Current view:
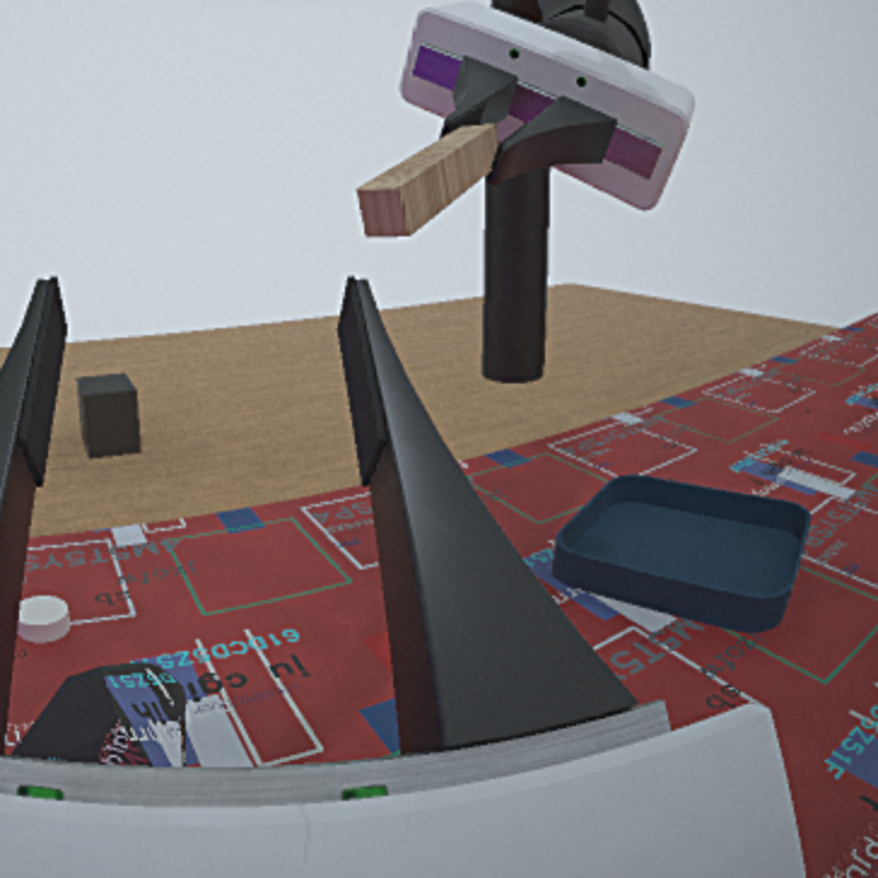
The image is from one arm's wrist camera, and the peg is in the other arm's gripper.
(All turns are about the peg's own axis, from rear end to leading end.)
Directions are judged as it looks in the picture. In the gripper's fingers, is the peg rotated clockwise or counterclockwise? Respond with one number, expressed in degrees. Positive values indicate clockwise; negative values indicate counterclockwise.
-28.4

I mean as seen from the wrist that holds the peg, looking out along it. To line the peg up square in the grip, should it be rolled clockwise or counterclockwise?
Counterclockwise

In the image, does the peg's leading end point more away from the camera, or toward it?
Toward
